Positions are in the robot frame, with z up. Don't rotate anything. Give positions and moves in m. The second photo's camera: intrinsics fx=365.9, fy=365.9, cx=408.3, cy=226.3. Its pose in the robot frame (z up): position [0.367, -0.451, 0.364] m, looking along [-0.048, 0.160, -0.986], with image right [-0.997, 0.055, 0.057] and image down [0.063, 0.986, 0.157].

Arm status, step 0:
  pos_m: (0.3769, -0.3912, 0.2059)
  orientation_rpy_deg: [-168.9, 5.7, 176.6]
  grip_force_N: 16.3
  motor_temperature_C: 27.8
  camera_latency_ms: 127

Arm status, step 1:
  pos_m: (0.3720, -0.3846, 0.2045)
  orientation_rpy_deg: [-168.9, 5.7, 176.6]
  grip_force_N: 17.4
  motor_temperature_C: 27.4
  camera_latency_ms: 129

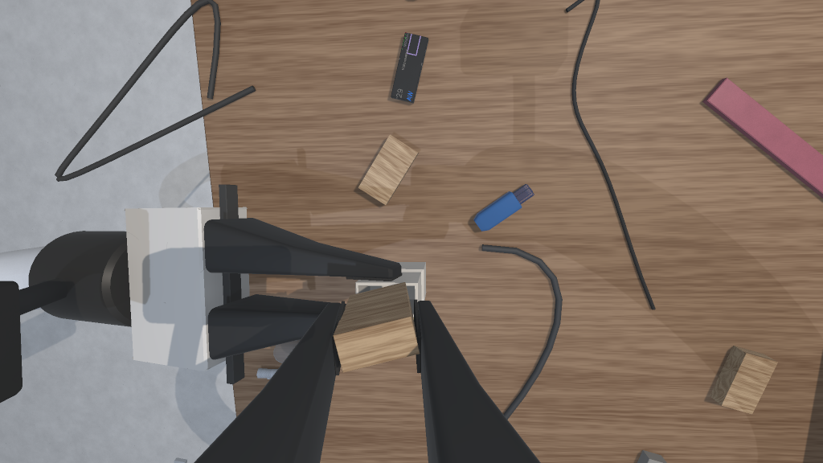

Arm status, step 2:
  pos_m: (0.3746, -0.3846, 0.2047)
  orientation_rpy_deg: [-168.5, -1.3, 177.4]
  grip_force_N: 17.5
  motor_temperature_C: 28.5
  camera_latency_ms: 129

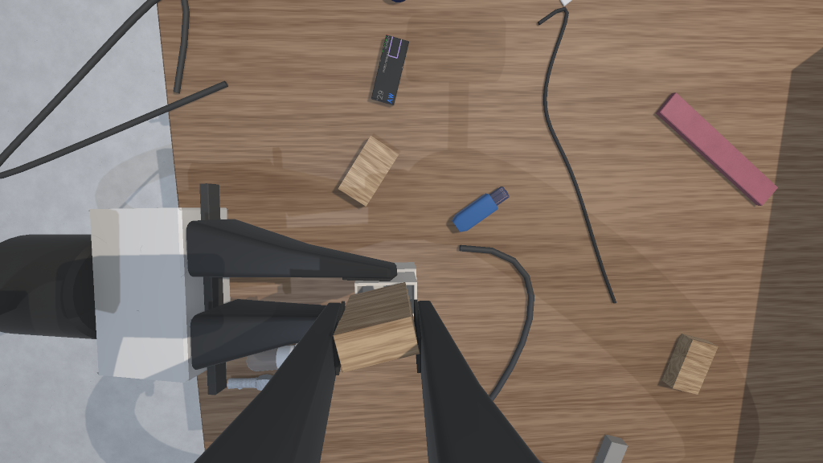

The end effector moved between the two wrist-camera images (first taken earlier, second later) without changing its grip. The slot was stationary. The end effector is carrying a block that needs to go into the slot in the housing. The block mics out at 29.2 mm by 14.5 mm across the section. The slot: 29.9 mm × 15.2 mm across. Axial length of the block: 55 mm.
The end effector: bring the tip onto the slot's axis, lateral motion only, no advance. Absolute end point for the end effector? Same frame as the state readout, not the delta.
(0.3721, -0.3848, 0.2047)
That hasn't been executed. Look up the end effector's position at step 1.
(0.3720, -0.3846, 0.2045)
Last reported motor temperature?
28.5 C
